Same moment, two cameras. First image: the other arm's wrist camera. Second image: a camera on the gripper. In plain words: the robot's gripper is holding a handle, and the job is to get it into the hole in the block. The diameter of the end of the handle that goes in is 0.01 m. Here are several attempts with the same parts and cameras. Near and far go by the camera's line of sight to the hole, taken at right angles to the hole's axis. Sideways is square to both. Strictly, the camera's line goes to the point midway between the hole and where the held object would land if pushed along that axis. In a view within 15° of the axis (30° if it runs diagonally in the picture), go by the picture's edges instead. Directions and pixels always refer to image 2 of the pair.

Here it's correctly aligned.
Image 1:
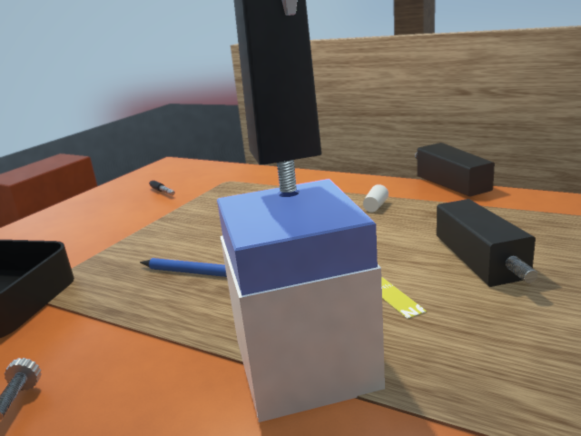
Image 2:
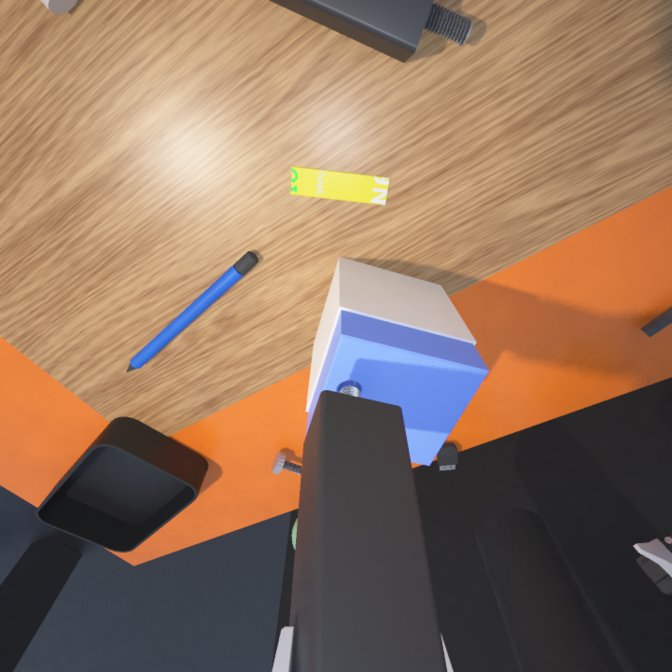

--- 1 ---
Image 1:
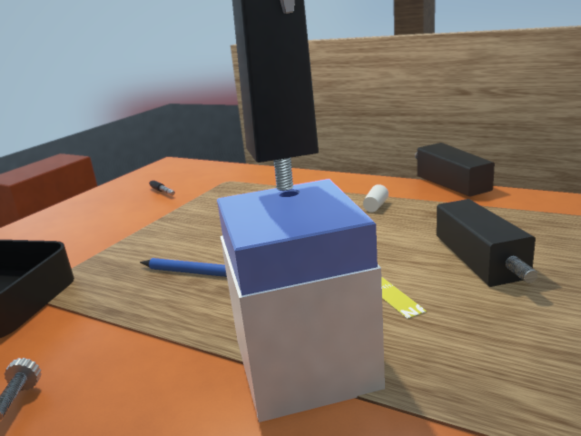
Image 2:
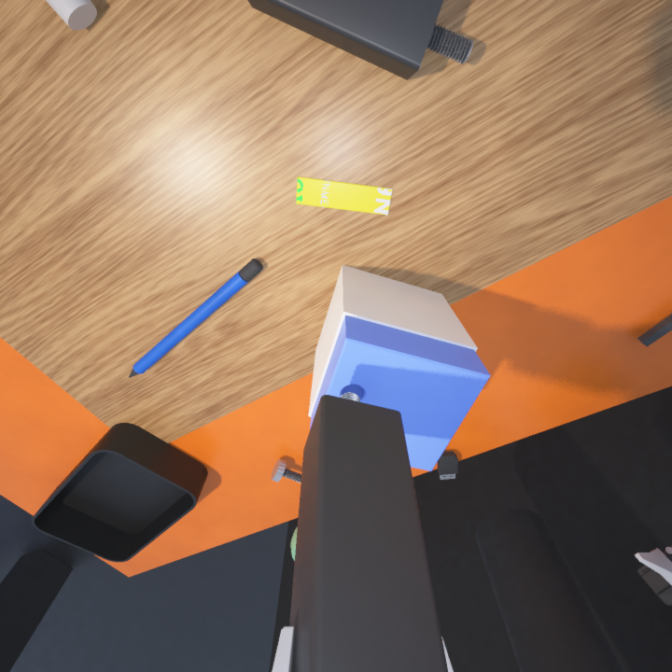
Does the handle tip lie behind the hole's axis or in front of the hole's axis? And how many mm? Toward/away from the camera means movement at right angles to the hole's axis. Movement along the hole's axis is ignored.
0.9 mm behind
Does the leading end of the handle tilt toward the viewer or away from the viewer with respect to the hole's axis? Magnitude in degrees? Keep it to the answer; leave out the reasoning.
1 degree away
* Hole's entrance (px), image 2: (353, 394)
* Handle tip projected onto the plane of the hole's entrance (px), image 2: (349, 396)

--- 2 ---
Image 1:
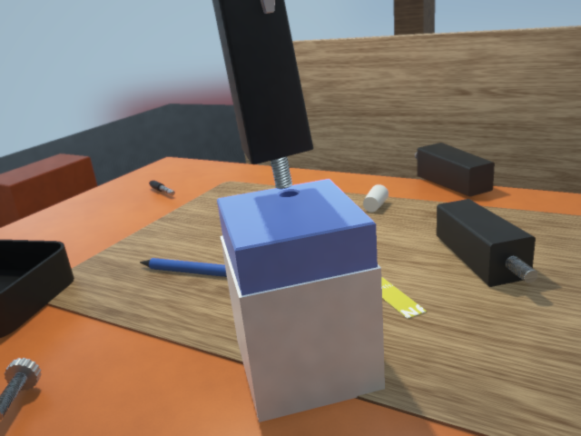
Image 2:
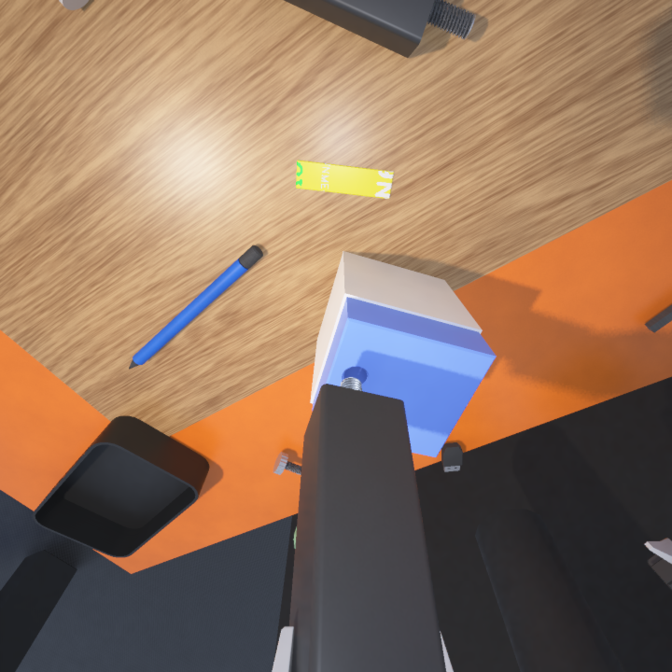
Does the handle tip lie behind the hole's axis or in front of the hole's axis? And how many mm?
1.0 mm behind
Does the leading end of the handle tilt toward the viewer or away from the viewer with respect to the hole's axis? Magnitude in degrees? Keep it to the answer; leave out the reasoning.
5 degrees toward
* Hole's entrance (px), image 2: (355, 377)
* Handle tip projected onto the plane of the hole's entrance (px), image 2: (350, 379)

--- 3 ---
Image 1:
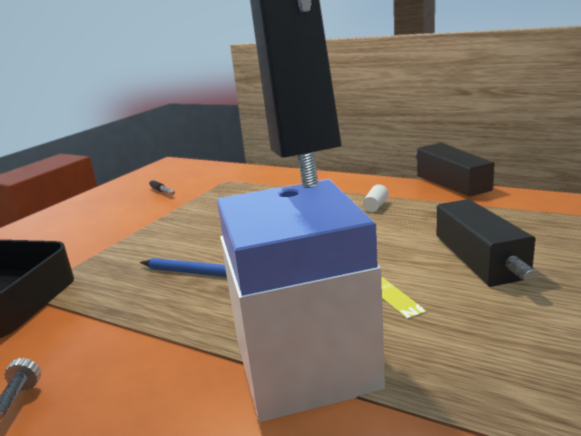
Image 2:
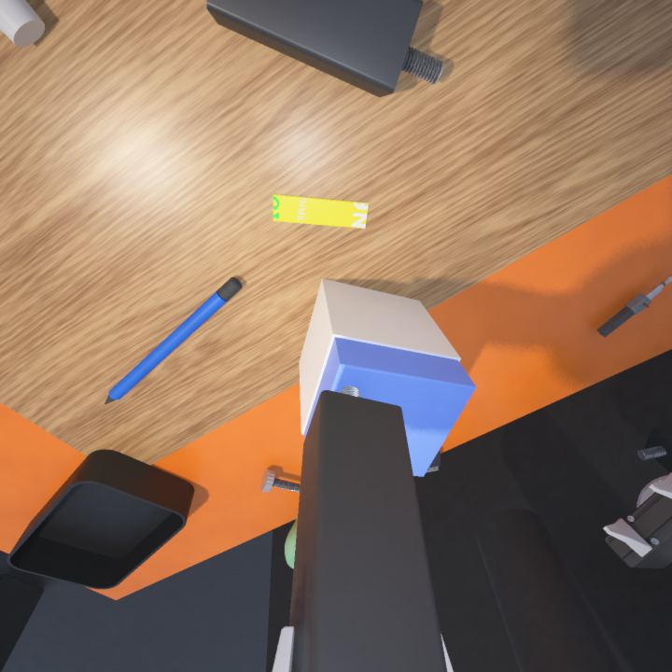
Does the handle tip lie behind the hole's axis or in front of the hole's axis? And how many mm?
14.0 mm in front
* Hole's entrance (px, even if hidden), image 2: (348, 415)
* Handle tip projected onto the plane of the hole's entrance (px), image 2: (349, 392)

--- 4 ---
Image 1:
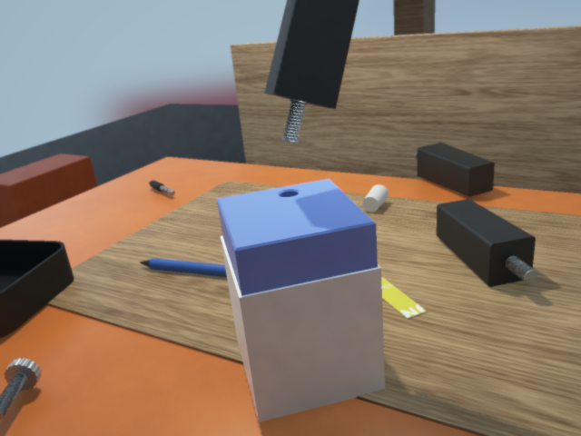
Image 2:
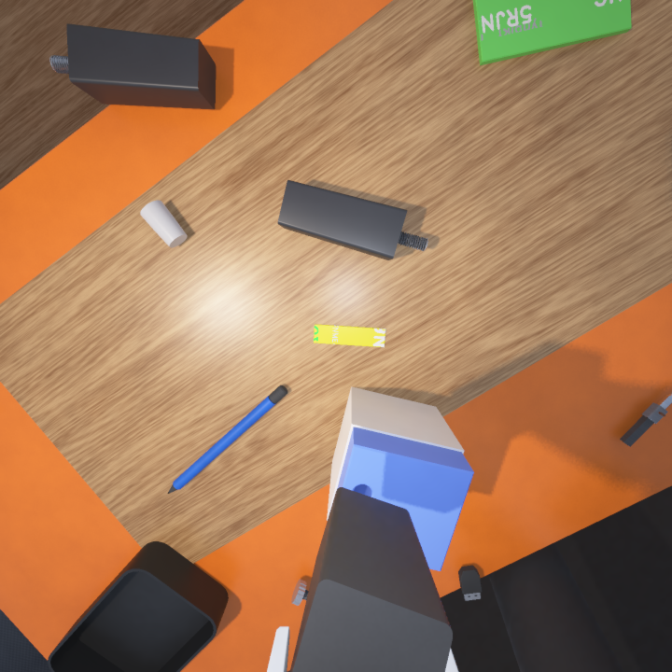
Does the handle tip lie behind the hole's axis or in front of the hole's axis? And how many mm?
4.2 mm in front
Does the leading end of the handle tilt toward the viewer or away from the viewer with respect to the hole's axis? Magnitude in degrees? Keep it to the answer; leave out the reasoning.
22 degrees away
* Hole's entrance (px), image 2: (362, 493)
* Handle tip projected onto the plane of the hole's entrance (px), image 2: (360, 487)

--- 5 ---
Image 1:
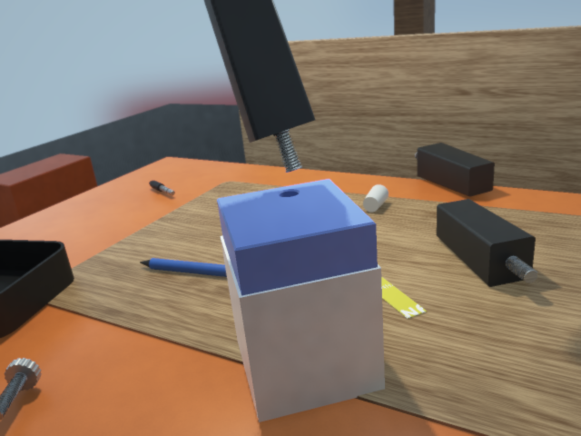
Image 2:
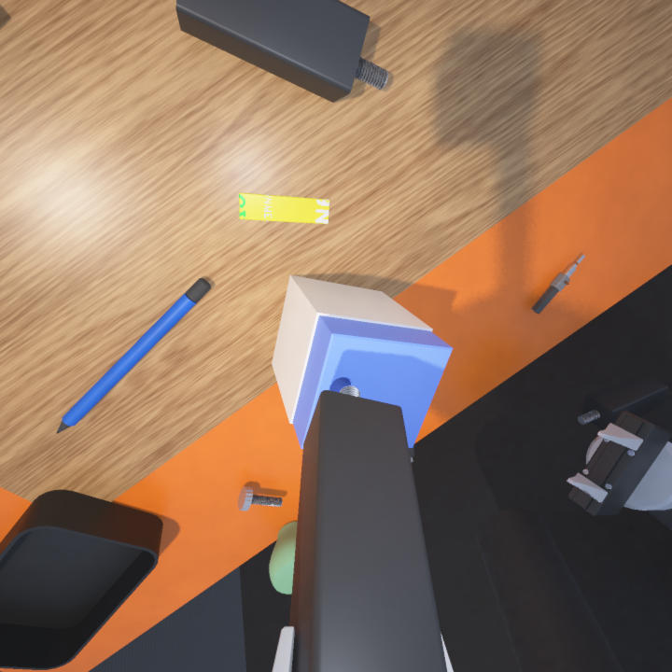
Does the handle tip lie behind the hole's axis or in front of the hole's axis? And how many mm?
4.4 mm in front
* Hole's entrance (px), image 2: (341, 388)
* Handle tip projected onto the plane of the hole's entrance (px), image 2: (341, 379)
